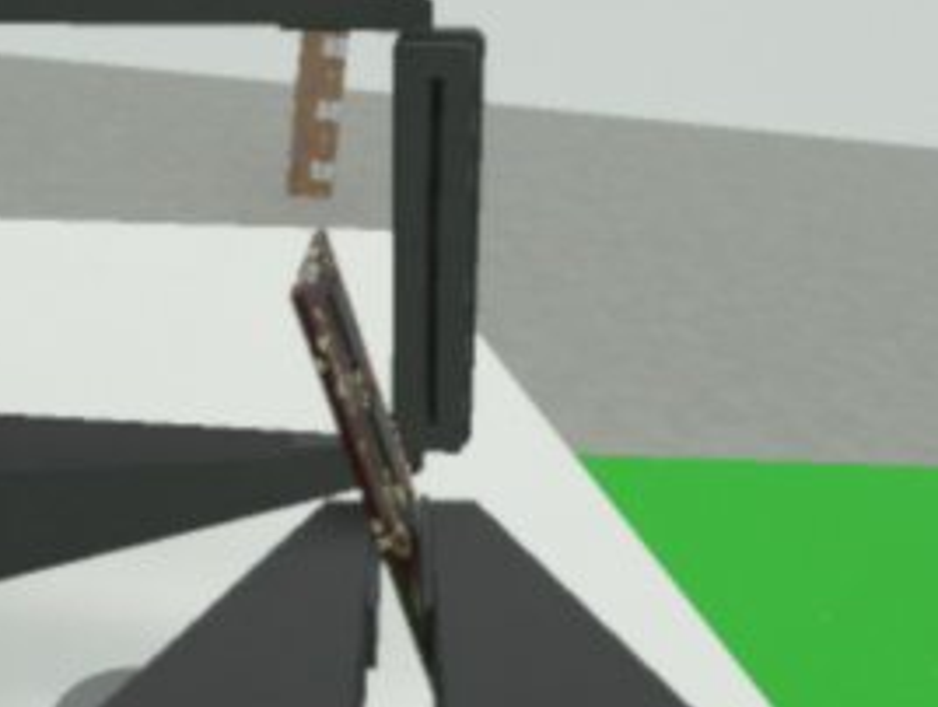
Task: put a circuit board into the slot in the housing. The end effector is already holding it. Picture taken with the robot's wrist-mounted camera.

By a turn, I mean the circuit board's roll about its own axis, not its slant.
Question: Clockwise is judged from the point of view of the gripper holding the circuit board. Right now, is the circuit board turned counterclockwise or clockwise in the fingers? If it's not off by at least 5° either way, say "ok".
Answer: counterclockwise
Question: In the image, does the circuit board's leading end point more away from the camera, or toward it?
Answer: away
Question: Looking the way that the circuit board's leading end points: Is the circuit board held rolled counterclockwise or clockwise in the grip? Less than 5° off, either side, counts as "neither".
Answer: counterclockwise
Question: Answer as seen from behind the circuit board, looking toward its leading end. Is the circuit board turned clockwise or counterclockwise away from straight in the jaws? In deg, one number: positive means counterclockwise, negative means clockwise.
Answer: 18
